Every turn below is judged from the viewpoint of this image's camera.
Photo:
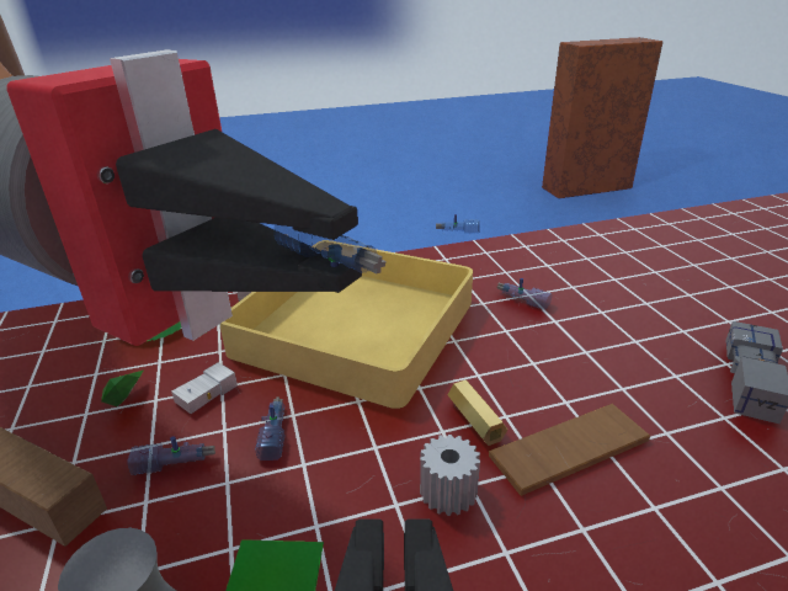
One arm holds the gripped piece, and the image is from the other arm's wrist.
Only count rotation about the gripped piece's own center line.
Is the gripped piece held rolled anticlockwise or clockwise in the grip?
Clockwise
